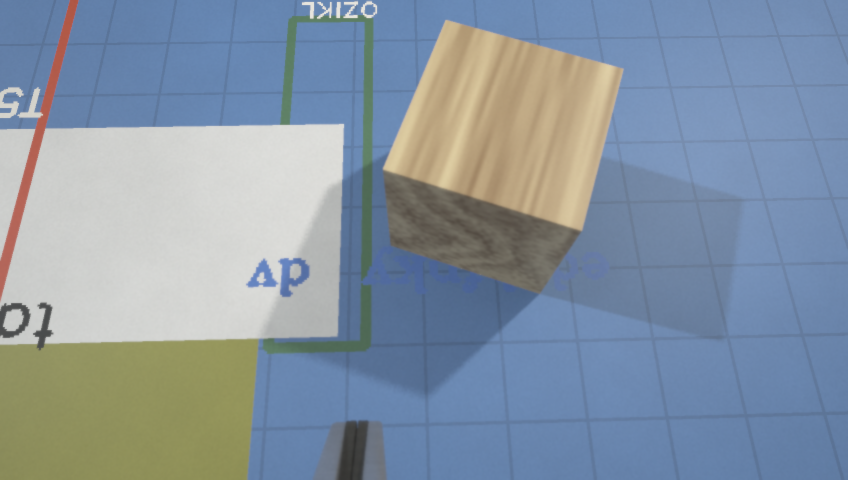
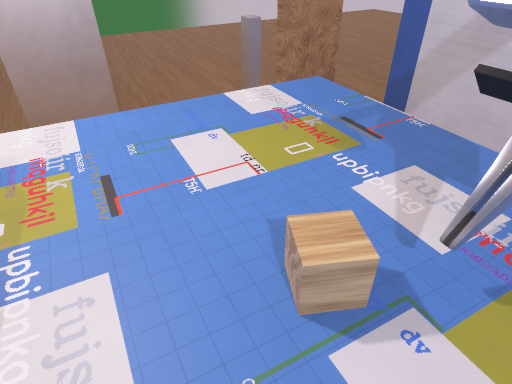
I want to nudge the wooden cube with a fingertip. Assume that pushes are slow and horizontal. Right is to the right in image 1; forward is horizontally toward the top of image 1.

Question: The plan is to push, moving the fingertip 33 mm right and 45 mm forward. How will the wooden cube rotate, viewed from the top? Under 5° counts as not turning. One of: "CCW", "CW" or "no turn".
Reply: CCW

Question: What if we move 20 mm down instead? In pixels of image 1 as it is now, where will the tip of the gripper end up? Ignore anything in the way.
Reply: (366, 438)

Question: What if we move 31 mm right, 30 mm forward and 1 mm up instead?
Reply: (517, 274)

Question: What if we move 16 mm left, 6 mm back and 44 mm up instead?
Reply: (174, 455)

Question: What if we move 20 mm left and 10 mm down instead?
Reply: (262, 435)

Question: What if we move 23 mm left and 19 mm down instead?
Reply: (259, 438)
